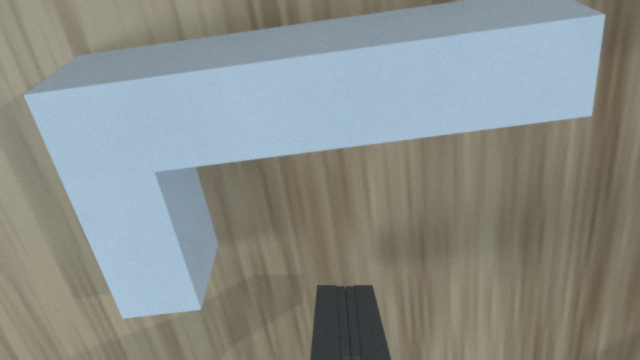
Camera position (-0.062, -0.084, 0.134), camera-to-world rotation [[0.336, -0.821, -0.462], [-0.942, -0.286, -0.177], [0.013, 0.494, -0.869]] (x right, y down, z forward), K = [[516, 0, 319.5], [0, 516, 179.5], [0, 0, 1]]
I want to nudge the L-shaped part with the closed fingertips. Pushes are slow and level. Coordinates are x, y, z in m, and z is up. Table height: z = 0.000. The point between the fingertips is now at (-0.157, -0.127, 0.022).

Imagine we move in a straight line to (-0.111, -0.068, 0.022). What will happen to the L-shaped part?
It slides, and turns clockwise by about 15° (seen from above).

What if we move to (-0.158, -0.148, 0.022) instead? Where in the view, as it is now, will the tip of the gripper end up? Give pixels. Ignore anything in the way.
(408, 321)
